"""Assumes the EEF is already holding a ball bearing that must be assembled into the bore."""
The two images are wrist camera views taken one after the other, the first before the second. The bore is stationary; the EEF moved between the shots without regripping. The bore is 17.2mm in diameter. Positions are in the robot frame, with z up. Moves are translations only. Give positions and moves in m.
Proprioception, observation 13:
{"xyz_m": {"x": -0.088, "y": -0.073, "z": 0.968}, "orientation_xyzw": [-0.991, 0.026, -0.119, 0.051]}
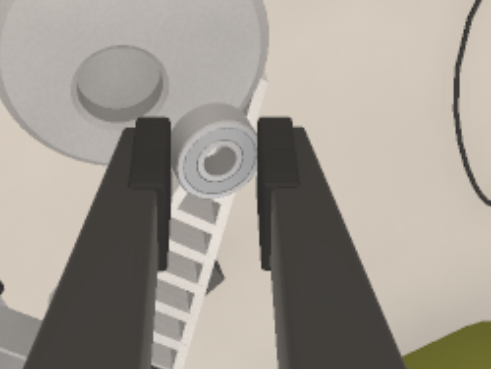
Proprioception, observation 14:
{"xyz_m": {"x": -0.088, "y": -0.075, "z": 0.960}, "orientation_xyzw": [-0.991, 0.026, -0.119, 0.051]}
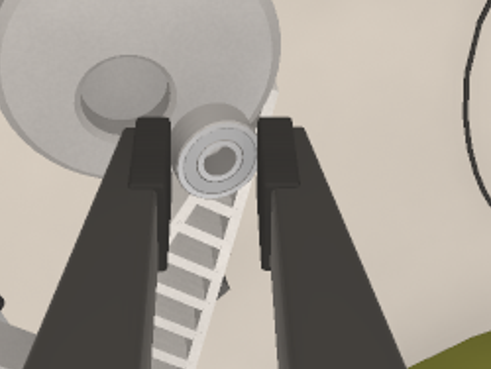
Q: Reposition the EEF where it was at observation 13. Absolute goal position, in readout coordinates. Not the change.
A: {"x": -0.088, "y": -0.073, "z": 0.968}
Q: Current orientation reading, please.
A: [-0.991, 0.026, -0.119, 0.051]
